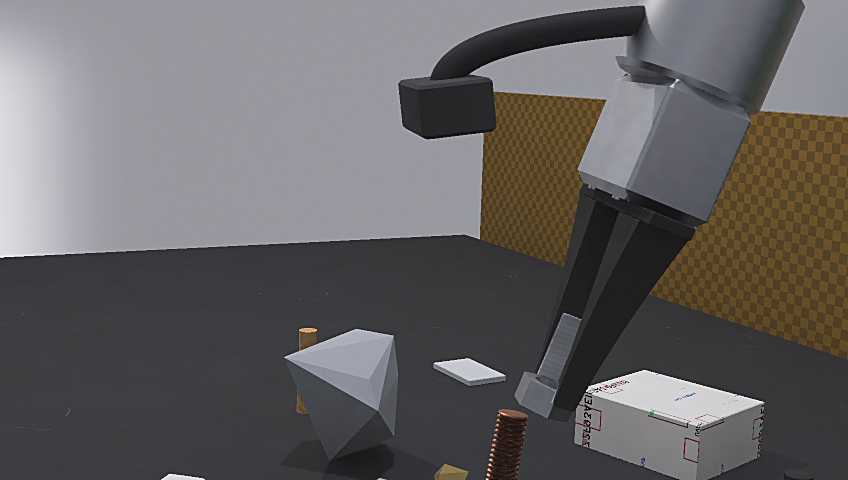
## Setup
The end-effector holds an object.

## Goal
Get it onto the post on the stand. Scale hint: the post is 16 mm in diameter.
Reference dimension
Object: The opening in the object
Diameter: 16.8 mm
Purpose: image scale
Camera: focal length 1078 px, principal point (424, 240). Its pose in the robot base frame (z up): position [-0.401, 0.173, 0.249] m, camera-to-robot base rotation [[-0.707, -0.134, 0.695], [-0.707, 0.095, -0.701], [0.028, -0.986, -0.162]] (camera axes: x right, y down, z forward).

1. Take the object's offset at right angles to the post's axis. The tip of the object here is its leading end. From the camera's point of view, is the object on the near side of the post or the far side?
The near side.
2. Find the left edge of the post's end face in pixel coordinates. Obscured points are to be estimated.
(499, 410)
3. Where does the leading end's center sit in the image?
(540, 409)
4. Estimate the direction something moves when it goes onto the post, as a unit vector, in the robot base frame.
[0.03, 0.18, -0.98]
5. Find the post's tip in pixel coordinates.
(513, 413)
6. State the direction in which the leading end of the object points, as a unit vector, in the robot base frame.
[0.22, 0.28, -0.94]
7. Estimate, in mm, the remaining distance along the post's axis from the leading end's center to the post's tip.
6.7 mm
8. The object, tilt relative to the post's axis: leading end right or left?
left
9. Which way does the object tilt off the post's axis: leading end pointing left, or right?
left
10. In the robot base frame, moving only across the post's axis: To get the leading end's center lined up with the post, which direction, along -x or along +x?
+x
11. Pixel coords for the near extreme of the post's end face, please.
(512, 415)
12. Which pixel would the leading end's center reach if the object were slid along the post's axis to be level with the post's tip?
(538, 422)
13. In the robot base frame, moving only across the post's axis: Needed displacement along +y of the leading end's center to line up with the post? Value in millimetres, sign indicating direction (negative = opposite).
-1.4
